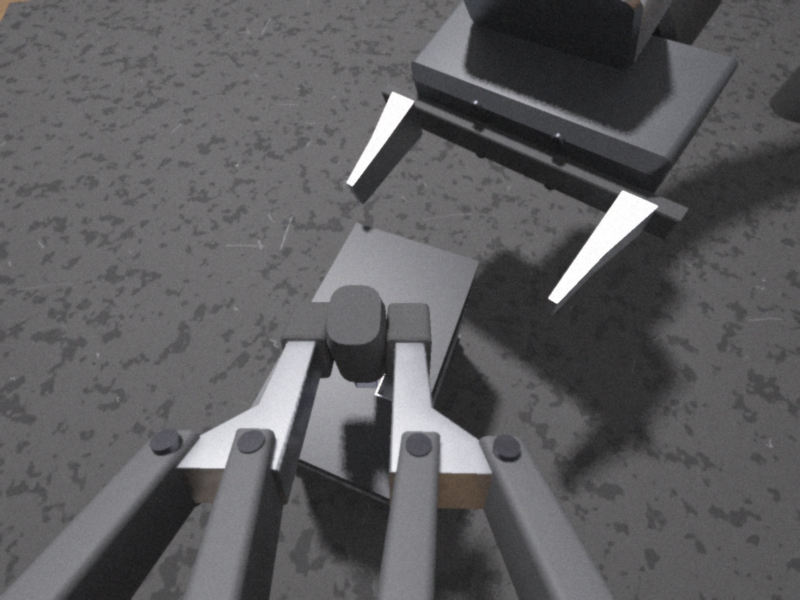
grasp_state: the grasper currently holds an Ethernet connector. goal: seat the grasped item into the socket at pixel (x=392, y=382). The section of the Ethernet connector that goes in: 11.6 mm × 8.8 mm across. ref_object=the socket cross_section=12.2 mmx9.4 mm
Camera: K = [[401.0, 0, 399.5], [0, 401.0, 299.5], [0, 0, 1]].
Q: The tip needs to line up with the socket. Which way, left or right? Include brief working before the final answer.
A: Tip at (367,370), socket at (392,382)
Gap along the axis ≈ 19.4 mm
Pushed straight in, it lands at (372,388)
Its miss has a component of 20.8 px left
Scale that way ≈ 2.76 px/mm
Offset = 20.8 / 2.76 = 7.5 mm
Final answer: right
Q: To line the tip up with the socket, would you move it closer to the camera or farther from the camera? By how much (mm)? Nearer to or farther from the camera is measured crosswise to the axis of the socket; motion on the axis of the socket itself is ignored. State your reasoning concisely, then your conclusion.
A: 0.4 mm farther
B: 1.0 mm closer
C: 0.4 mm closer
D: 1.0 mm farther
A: Tip at (367,370), socket at (392,382)
Gap along the axis ≈ 19.4 mm
Pushed straight in, it lands at (372,388)
Its miss has a component of 2.6 px closer to the camera
Scale that way ≈ 2.68 px/mm
Offset = 2.6 / 2.68 = 1.0 mm
Final answer: D
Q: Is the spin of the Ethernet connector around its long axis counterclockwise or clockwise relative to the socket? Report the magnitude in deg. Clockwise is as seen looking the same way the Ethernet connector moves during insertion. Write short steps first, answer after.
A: Across its tip, its midline runs from (354,370) to (381,370)
Matched to the socket, that would run from (355,365) to (380,375)
So it's rolled about 21° counterclockwise
Final answer: counterclockwise, 21°
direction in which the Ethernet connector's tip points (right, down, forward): [0.01, 0.48, 0.88]
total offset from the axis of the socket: 7.6 mm
